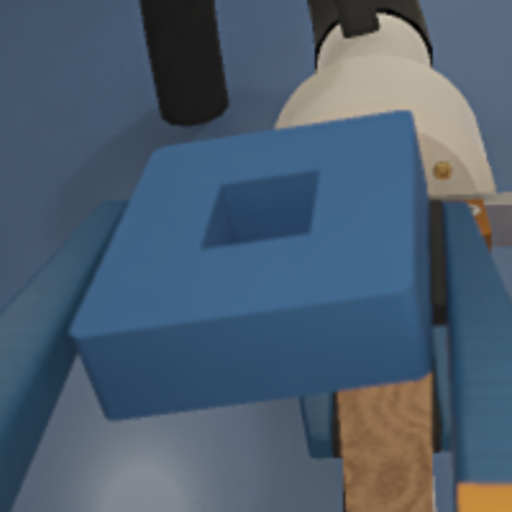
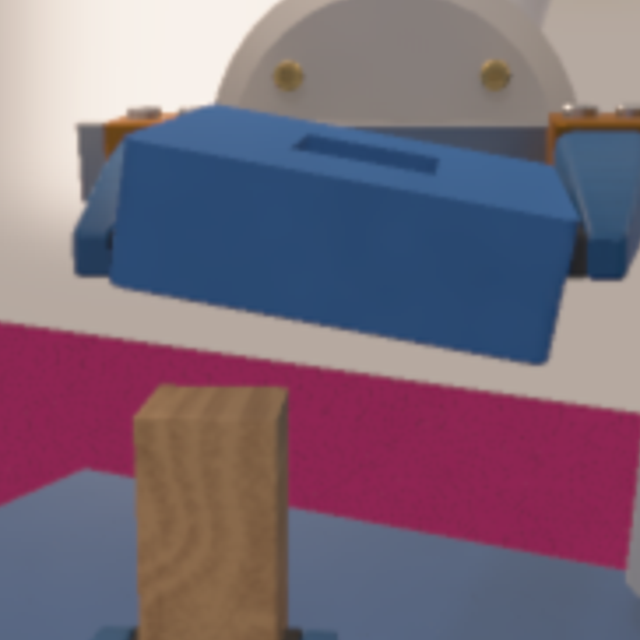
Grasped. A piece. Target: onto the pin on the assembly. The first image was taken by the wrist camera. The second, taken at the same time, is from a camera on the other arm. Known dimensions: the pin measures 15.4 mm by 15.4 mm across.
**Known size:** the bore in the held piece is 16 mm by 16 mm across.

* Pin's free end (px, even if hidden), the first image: [382, 316]
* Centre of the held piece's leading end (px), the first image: [286, 286]
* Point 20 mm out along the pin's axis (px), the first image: [378, 222]
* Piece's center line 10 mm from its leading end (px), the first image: [270, 234]
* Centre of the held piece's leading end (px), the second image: [346, 280]
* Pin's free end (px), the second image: [215, 402]
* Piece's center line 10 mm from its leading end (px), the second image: [361, 196]
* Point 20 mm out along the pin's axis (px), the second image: [213, 226]
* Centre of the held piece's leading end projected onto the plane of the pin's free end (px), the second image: [345, 391]
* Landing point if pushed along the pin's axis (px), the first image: [292, 349]

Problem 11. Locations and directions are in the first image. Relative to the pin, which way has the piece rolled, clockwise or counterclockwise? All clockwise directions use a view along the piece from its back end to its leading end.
Clockwise

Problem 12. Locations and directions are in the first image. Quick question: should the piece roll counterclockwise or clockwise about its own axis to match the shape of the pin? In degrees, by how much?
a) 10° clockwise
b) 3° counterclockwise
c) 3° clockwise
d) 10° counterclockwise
b

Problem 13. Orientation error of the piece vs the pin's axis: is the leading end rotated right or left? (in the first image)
Right

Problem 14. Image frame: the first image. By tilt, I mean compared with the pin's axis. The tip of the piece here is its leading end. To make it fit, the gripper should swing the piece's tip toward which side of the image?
Left

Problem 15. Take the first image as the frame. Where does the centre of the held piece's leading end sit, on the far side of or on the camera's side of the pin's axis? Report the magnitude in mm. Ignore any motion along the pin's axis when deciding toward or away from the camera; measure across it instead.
Camera's side, 5.1 mm

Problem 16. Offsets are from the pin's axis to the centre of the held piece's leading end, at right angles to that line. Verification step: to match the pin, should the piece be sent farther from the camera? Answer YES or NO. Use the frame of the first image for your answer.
YES

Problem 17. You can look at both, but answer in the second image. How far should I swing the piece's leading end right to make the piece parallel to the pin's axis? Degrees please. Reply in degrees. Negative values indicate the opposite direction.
9

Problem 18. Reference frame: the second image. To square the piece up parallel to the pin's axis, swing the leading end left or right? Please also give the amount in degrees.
Right, 9°
